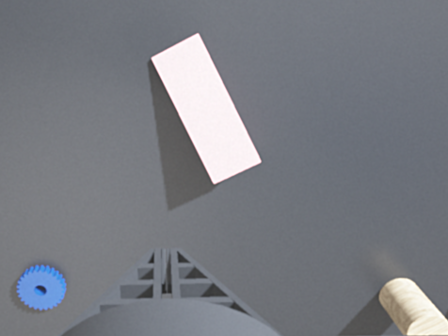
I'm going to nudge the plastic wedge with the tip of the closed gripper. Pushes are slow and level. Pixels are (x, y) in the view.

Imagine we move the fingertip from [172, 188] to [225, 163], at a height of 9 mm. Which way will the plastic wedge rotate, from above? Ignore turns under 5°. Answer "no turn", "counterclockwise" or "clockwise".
counterclockwise
